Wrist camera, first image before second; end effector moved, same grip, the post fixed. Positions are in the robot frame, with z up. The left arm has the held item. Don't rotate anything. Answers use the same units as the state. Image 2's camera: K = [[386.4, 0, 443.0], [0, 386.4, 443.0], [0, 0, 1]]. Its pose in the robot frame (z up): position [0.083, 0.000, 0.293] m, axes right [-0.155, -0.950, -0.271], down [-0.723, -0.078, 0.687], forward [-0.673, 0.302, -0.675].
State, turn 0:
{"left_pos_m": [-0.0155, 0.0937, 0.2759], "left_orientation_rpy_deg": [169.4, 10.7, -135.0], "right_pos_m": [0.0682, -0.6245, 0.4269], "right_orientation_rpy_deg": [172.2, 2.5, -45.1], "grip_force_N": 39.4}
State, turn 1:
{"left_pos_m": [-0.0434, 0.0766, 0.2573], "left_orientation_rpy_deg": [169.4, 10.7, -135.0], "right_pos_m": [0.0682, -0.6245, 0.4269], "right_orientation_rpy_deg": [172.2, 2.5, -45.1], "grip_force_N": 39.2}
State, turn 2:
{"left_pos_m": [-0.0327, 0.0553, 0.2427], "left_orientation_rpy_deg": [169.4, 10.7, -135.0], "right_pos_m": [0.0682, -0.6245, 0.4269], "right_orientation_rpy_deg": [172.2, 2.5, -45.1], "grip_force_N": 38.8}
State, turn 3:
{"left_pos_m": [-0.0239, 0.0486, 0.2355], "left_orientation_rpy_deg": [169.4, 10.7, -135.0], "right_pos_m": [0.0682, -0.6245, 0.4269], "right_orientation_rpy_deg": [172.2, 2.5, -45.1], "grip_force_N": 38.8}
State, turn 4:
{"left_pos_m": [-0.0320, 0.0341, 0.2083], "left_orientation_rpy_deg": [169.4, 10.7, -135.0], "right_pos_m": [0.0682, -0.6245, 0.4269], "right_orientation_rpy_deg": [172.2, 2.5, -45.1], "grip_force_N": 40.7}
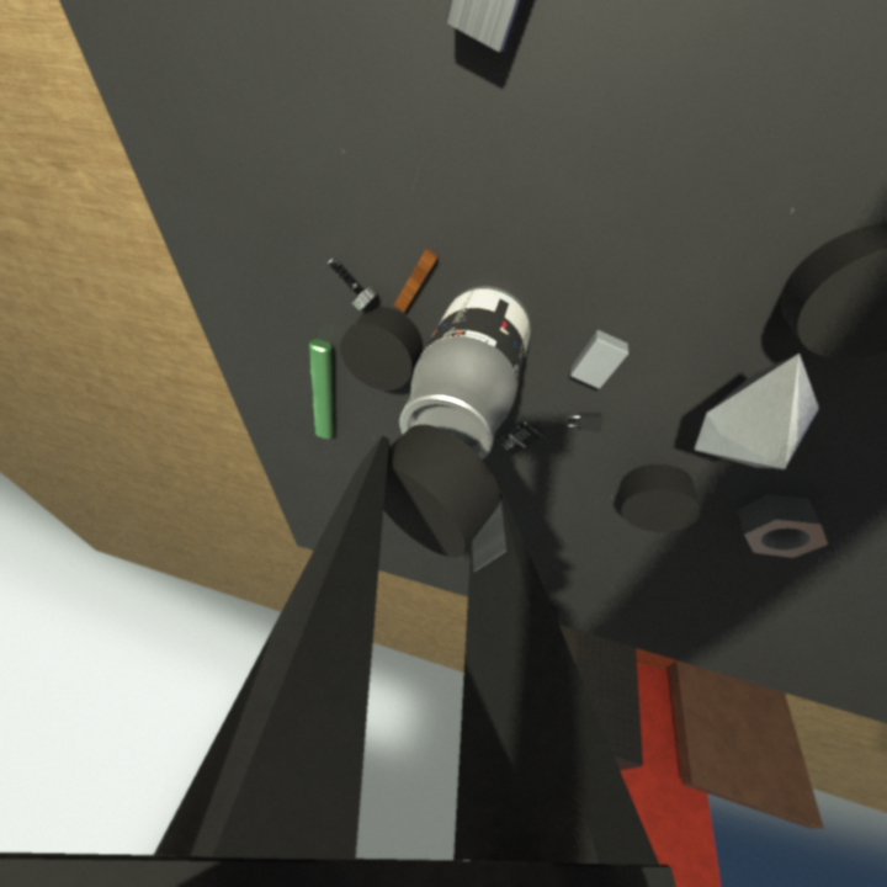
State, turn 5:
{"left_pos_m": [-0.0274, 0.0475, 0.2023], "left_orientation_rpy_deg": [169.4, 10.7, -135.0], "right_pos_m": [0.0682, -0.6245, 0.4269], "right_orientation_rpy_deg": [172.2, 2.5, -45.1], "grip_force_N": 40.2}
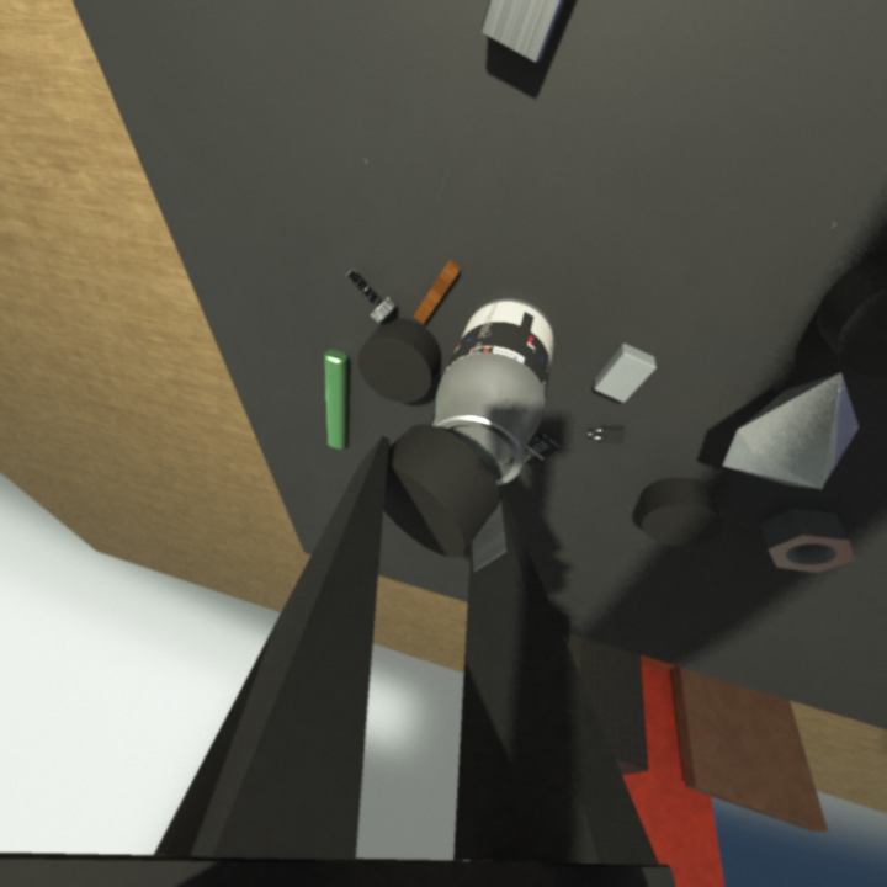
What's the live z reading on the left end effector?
0.2023
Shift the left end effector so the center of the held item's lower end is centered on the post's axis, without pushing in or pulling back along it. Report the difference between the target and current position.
[-0.0022, -0.0067, 0.0000]
